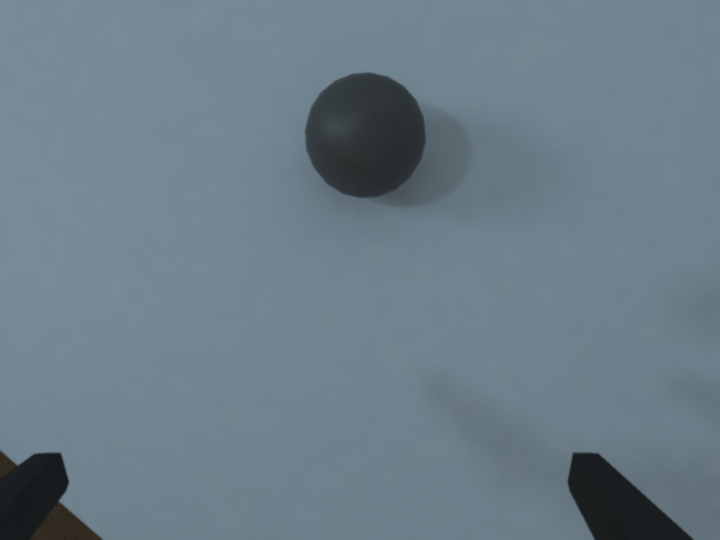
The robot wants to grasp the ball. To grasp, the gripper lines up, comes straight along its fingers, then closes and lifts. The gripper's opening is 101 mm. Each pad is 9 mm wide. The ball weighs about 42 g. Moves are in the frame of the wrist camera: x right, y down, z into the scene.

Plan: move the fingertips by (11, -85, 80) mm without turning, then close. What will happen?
The fingers miss it, and close on air.
